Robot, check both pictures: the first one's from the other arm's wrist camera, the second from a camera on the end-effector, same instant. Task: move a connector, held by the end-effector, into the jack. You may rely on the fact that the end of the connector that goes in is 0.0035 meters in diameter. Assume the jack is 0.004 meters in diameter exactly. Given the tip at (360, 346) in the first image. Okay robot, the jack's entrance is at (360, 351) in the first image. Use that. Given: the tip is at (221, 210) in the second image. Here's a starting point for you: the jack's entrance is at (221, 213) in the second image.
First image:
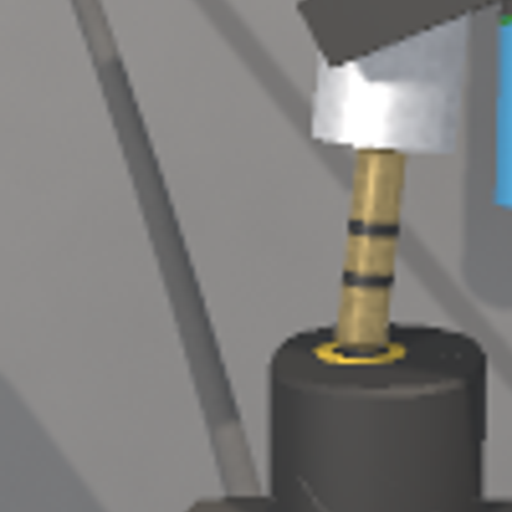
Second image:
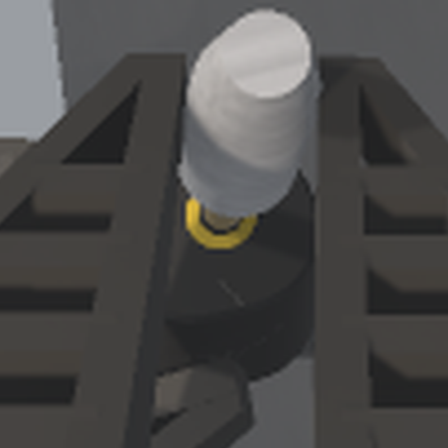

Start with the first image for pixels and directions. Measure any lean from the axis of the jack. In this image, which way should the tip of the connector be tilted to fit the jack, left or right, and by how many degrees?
Right, 6 degrees
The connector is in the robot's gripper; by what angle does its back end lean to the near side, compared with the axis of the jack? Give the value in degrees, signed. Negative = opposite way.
-6
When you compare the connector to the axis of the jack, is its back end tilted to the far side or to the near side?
far side
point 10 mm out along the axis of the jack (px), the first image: (362, 207)
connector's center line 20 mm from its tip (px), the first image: (392, 57)
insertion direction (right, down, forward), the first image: [-0.01, 1.00, 0.04]
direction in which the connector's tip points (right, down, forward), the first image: [-0.11, 0.99, -0.06]
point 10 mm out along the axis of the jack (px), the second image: (218, 164)
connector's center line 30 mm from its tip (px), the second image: (259, 79)
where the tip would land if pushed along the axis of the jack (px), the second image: (221, 212)
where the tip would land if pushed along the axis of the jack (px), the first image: (360, 351)
